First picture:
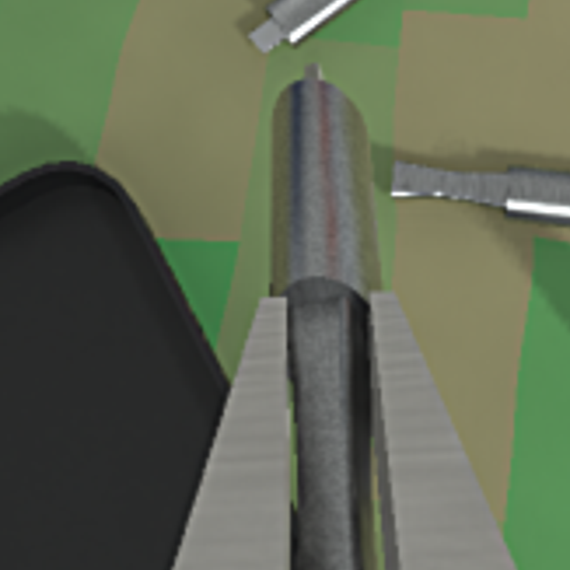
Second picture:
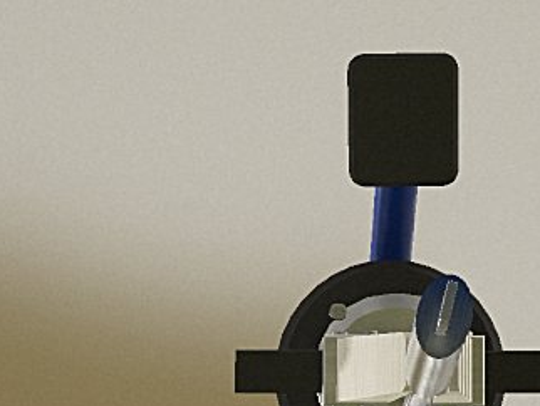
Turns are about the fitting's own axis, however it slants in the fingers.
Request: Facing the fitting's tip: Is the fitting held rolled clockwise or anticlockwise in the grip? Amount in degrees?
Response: 14° clockwise
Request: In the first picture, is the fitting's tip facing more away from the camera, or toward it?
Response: away
